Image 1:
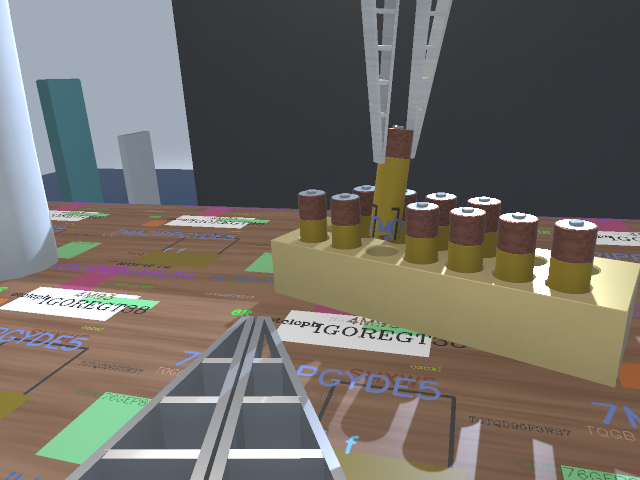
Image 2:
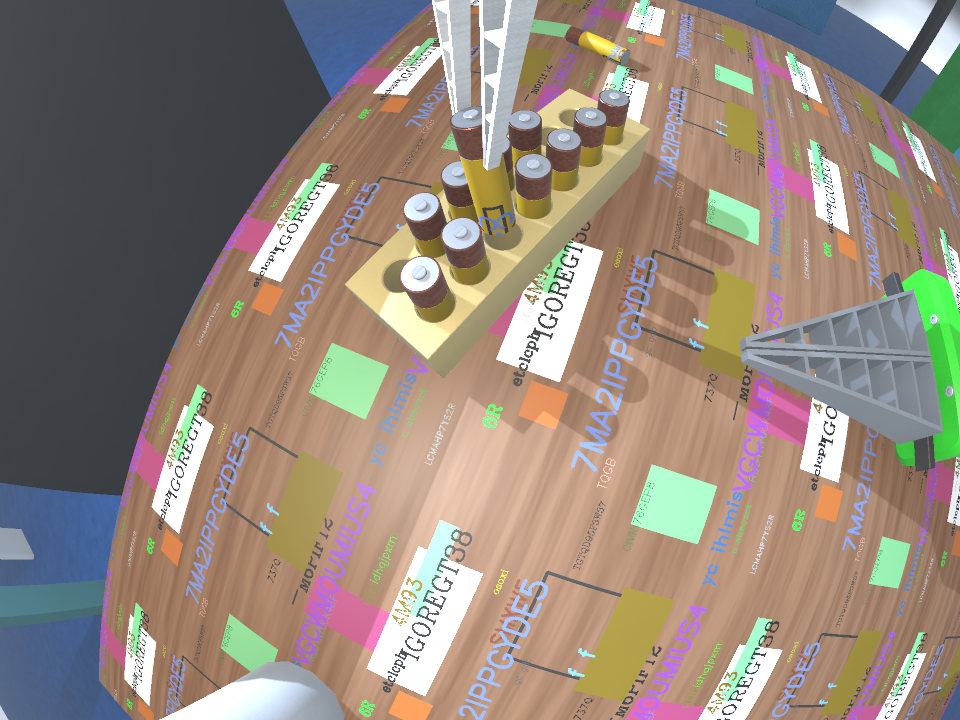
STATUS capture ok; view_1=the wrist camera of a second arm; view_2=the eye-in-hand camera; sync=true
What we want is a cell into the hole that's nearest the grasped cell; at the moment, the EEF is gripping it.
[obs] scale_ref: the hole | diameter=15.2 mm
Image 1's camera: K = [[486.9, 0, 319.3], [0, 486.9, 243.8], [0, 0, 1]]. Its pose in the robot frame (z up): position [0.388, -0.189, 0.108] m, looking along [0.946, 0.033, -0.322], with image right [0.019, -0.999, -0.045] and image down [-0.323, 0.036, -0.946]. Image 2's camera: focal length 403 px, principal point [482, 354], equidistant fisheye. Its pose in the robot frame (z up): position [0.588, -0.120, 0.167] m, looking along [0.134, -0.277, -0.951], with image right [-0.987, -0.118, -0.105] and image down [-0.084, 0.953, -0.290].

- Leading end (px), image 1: [384, 237]
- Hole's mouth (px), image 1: [382, 250]
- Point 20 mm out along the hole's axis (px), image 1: [381, 209]
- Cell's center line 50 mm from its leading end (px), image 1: [398, 128]
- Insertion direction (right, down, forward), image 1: [0.05, 0.95, 0.32]
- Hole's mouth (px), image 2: [503, 233]
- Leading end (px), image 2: [498, 222]
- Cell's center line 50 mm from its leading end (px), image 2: [471, 116]
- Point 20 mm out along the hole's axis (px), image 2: [499, 203]
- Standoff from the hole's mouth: 5.9 mm
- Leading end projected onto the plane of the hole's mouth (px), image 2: [499, 231]
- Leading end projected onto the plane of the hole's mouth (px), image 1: [384, 249]
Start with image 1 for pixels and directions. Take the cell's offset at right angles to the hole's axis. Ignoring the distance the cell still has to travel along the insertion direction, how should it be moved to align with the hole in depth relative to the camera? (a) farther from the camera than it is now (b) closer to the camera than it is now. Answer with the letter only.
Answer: b
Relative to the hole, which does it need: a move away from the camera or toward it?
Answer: toward
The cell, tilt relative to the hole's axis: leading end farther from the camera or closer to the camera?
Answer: Closer
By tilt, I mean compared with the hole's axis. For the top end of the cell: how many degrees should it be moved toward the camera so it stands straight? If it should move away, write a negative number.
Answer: +7°
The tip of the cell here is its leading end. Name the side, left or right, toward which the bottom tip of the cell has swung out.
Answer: left
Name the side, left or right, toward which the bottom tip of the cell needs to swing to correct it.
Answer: right
